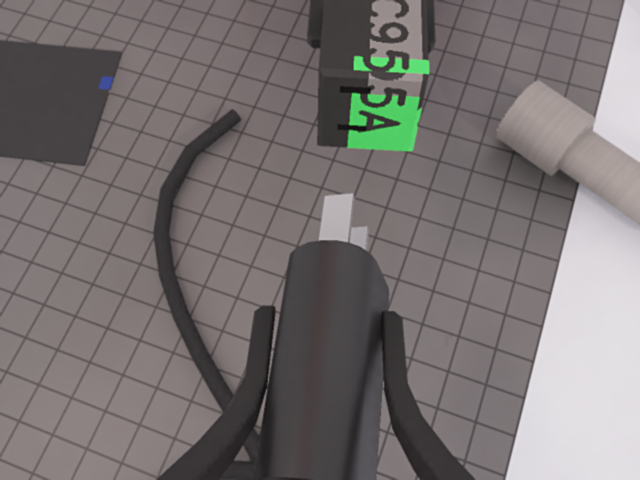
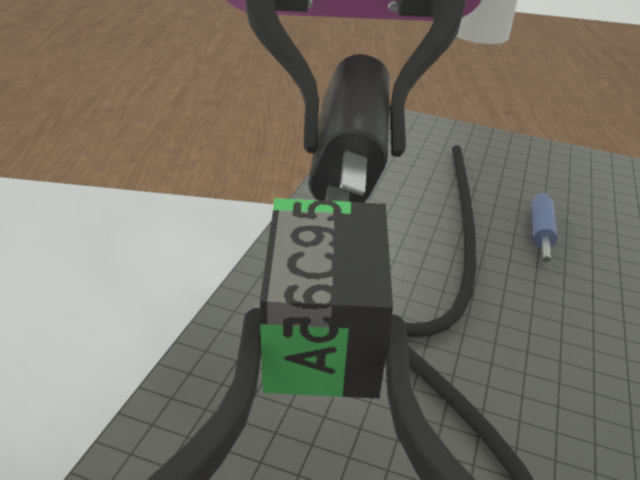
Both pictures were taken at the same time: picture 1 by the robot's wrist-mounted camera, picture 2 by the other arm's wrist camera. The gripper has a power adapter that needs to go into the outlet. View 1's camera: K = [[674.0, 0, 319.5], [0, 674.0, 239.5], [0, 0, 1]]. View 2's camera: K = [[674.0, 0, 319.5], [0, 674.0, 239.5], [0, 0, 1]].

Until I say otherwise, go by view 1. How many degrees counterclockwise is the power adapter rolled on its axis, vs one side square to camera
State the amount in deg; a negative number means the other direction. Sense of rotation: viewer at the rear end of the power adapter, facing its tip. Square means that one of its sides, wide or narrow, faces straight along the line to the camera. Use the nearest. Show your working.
Across its tip, its midline runs from [334, 213] to [361, 211]
Square to the camera, that would run from [333, 210] to [361, 213]
So it's rolled about 19° counterclockwise
Final answer: 19
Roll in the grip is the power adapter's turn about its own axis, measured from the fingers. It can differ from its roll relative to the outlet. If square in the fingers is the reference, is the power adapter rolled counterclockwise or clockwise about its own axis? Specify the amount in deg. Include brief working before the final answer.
Across its tip, its midline runs from [334, 213] to [361, 211]
Square in the fingers, that would run from [333, 210] to [361, 213]
So it's rolled about 18° counterclockwise
Final answer: counterclockwise, 18 deg
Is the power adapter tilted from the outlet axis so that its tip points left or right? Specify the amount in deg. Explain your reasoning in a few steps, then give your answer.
Tip at [347, 212]
50 mm back along its center line: [322, 435]
If it were straight, that would be at [338, 438]
The difference has a component of 16.1 px left
At about 5.43 px/mm, that's 16.1 / 5.43 = 3.0 mm
Its rear end leans asin(3.0 / 50) = 3° that way, so its tip points right
Final answer: right, 3 deg
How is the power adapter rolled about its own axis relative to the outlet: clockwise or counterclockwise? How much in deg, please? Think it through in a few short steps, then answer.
Across its tip, its midline runs from [334, 213] to [361, 211]
Matched to the outlet, that would run from [333, 210] to [361, 213]
So it's rolled about 18° counterclockwise
Final answer: counterclockwise, 18 deg
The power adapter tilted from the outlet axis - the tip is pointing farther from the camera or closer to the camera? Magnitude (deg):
farther, 1 deg
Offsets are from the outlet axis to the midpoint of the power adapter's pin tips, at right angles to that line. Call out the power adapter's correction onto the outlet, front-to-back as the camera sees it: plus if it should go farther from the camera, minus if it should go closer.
-8.5 mm
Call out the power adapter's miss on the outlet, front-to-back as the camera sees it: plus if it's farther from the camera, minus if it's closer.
+8.5 mm
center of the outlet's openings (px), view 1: [353, 109]
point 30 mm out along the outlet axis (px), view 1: [349, 219]
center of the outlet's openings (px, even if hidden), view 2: [344, 238]
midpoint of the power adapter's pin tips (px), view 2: [342, 208]
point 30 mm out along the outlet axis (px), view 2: [344, 165]
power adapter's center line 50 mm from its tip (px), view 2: [353, 110]
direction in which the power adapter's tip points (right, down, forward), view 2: [-0.09, 0.65, -0.75]
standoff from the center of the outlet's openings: 22.6 mm
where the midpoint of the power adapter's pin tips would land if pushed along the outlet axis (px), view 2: [342, 266]
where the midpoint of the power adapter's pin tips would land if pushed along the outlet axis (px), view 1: [351, 133]
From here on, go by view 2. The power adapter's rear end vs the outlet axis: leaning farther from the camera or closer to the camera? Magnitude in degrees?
closer, 1 deg
